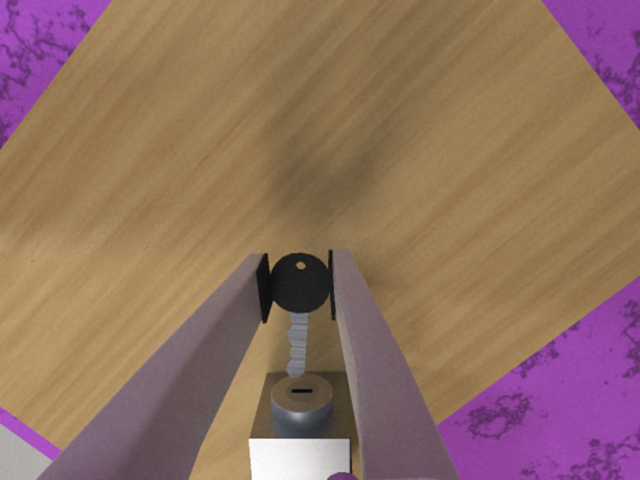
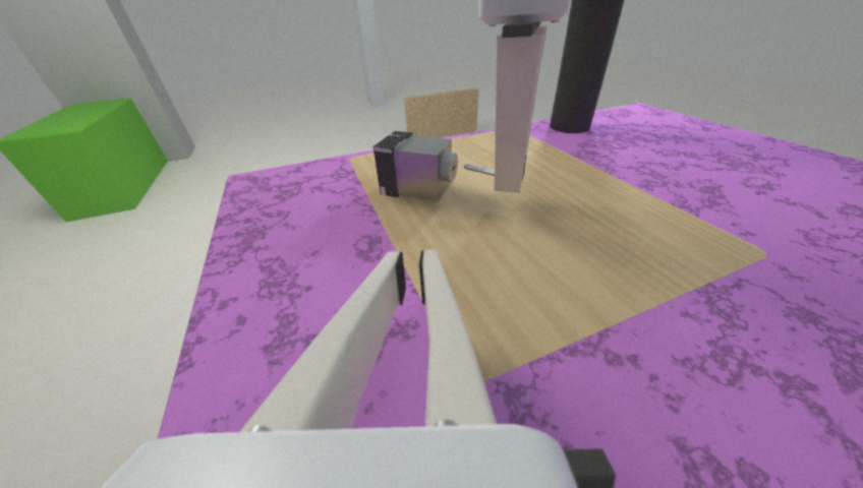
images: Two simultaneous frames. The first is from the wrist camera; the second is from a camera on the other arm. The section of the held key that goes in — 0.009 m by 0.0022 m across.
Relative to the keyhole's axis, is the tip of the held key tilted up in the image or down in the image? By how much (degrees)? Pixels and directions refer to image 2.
6 degrees up
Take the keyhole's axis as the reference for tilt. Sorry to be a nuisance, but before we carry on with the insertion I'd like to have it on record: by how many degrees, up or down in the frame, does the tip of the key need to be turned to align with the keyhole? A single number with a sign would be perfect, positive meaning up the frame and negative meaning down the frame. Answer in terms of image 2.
-6°
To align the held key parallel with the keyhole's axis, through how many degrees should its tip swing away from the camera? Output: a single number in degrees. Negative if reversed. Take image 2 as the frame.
-3
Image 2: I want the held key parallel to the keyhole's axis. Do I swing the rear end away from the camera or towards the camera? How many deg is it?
3 degrees away
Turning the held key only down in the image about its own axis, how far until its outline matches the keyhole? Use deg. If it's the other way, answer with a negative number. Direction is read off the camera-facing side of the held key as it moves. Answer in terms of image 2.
0
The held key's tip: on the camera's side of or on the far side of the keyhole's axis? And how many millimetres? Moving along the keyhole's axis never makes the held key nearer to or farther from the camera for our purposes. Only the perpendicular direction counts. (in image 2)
1.9 mm to the far side
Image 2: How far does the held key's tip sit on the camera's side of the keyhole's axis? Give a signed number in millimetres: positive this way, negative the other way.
-1.9
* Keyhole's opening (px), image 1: [301, 391]
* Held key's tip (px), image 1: [294, 376]
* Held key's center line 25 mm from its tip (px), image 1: [297, 324]
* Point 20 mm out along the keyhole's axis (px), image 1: [300, 352]
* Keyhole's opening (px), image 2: [454, 167]
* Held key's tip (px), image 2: [463, 165]
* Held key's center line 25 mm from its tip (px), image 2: [488, 171]
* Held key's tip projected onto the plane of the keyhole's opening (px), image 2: [454, 164]
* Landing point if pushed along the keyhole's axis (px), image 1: [295, 393]
